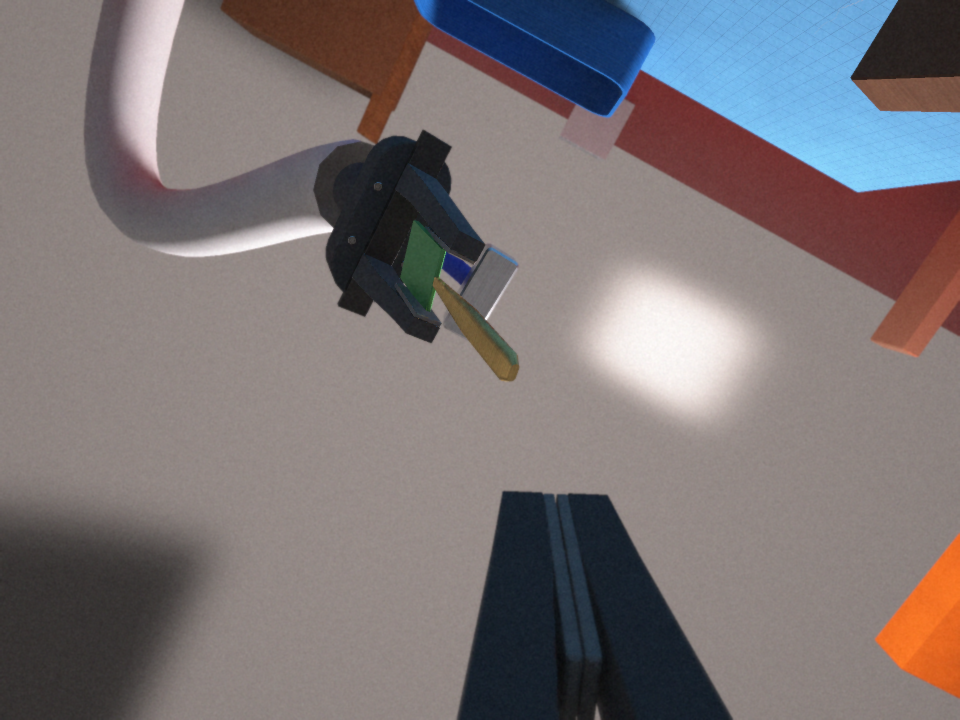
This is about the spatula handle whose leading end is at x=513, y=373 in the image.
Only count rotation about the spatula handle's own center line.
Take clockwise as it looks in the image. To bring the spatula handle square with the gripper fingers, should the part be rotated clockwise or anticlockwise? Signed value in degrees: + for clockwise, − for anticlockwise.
+16
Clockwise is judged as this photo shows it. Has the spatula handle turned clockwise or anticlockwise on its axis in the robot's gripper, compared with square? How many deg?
16° anticlockwise
